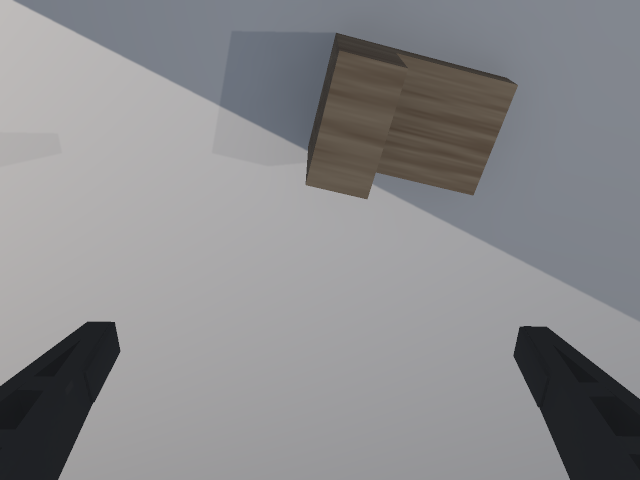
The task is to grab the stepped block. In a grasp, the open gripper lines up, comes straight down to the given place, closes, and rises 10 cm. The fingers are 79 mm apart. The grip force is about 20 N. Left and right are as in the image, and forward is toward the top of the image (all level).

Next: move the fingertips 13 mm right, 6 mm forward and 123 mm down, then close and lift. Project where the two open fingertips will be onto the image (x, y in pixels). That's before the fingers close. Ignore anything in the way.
(251, 131) and (453, 134)

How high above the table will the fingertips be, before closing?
44 mm

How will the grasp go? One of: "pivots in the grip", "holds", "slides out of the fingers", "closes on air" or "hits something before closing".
holds
